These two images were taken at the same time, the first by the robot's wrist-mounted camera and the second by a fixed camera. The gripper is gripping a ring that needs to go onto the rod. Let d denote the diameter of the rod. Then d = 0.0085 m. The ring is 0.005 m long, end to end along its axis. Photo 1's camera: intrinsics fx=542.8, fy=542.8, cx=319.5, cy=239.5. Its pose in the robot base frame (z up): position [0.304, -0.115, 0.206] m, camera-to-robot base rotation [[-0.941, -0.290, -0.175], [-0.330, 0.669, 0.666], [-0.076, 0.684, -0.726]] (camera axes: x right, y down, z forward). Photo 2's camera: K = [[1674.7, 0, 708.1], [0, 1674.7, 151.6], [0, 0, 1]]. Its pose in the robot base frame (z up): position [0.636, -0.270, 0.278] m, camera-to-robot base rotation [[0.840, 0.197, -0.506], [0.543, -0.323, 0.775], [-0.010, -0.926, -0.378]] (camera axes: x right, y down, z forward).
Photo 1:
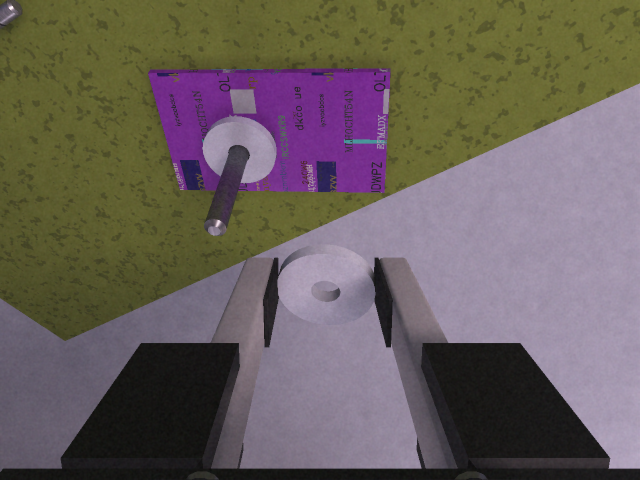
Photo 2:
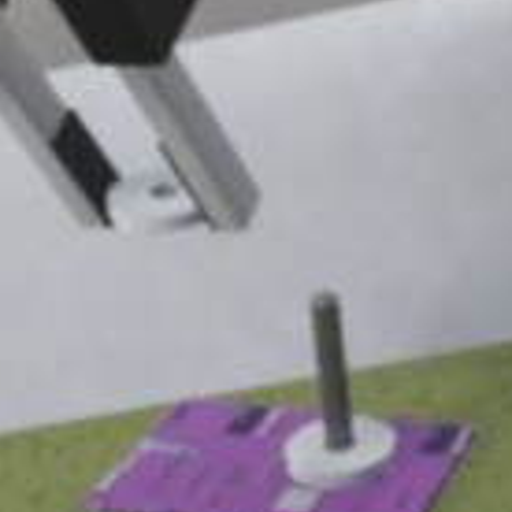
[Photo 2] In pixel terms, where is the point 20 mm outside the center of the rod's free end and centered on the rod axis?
(316, 230)
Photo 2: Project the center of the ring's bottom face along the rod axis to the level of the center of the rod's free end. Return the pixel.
(180, 283)
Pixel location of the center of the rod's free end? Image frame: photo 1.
(214, 231)
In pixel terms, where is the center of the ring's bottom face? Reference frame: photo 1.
(327, 280)
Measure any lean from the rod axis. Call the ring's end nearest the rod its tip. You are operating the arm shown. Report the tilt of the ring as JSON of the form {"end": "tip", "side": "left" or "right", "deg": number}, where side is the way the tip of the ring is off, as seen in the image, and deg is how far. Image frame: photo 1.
{"end": "tip", "side": "right", "deg": 2}
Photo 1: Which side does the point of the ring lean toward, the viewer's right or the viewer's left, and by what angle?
The viewer's right, 2°
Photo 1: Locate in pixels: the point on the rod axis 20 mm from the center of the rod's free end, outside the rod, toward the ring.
(201, 269)
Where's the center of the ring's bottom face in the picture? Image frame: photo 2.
(169, 206)
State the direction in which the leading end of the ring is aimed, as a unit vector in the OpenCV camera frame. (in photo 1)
[0.10, -0.63, 0.77]
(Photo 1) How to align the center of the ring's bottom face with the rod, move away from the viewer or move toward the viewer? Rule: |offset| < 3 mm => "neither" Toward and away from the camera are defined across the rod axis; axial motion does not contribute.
away
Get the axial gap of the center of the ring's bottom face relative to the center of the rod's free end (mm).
24.7
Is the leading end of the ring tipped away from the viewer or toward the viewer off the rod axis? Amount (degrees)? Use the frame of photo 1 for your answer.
3° away
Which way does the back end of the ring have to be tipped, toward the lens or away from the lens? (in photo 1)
Away from the lens
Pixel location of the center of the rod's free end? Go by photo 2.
(323, 293)
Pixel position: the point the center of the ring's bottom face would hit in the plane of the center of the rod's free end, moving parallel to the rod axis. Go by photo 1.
(331, 230)
